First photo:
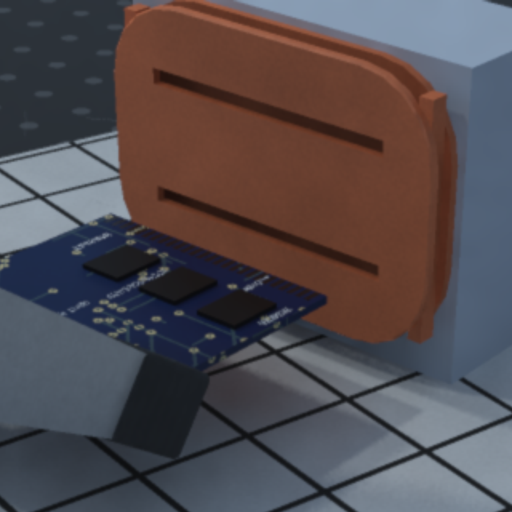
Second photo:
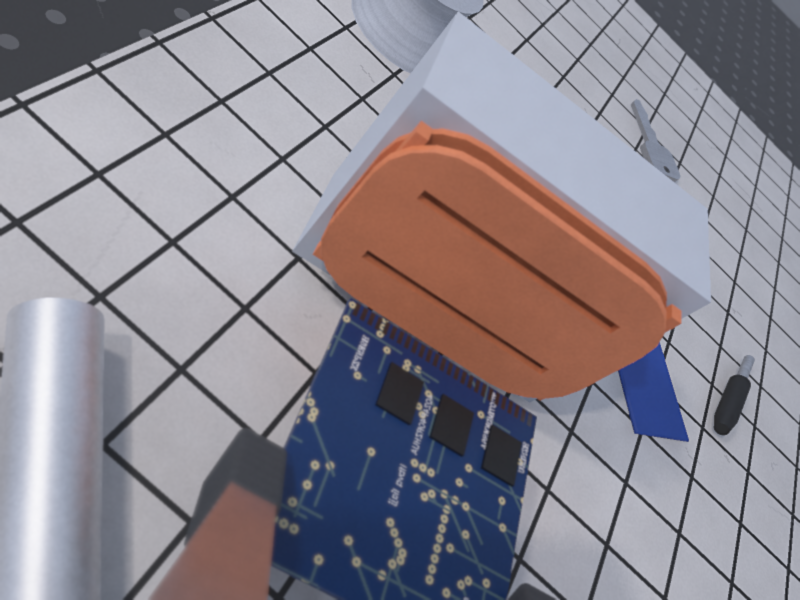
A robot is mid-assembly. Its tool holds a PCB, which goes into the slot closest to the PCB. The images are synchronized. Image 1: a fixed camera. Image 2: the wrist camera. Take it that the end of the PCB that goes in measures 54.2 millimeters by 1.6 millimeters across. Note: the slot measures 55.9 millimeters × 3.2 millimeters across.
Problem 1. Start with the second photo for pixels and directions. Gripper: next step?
It's lined up and straight, so slide it straight in.
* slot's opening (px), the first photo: (263, 231)
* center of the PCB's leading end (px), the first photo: (215, 256)
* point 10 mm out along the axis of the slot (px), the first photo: (229, 247)
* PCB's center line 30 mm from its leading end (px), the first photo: (101, 310)
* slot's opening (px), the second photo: (458, 315)
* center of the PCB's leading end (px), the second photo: (446, 360)
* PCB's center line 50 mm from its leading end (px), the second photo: (386, 565)
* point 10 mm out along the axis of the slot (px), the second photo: (449, 345)
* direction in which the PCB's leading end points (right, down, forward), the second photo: [0.26, -0.71, 0.65]
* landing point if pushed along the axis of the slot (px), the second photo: (458, 316)
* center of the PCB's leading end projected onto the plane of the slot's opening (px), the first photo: (264, 232)
